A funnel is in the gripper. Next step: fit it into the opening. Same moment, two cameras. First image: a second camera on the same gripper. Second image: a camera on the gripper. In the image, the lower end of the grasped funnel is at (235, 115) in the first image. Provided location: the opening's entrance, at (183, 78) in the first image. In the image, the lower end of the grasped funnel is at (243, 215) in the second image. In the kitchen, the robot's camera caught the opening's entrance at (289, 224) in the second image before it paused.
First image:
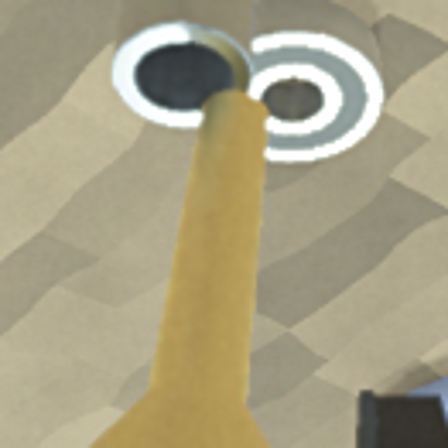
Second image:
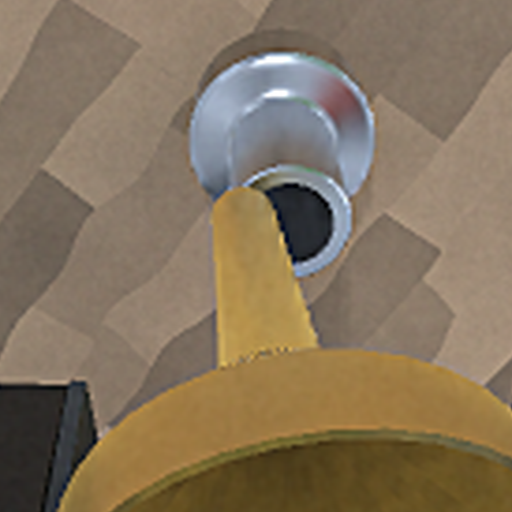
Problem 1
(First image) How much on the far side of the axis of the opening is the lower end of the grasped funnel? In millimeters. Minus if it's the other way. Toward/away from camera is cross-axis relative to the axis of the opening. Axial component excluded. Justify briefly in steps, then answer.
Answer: The first image: tip at (235, 115), opening at (183, 78)
The second image: tip at (243, 215), opening at (289, 224)
Let g be the gap along the axis, d the offset away from the first image's camera, and s the offset to the right in the first image
s ≈ 7.2 mm
In the first image it looks 4.5 mm out along the axis: 0.7 g + 0.71 d - 0.02 s = 4.5
In the second image it looks -2.0 mm out along the axis: 0.42 g - 0.9 d - 0.11 s = -2.0
Solving: g = 3.6 mm, d = 3.0 mm
Final answer: 3.0
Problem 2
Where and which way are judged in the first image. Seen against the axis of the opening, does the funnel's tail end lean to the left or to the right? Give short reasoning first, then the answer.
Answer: Tip at (235, 115)
50 mm back along its center line: (192, 429)
If it were straight, that would be at (228, 432)
The difference has a component of 36.1 px to the left
At about 8.81 px/mm, that's 36.1 / 8.81 = 4.1 mm
Its tail end leans asin(4.1 / 50) = 5° that way, so its tip points to the right
Final answer: left
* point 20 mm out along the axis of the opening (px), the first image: (177, 190)
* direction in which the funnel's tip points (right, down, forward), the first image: [0.09, -0.78, 0.62]
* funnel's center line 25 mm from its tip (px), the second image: (258, 295)
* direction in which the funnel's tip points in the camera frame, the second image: [-0.08, -0.21, 0.98]
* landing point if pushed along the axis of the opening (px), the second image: (243, 206)
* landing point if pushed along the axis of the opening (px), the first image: (235, 96)
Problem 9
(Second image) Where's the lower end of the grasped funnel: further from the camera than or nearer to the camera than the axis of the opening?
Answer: nearer
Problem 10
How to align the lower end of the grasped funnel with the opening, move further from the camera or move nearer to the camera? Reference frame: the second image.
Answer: further
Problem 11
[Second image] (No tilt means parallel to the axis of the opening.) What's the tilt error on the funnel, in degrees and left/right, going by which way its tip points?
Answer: 5° left
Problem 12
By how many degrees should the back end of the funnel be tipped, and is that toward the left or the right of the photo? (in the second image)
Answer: 5°, toward the left.
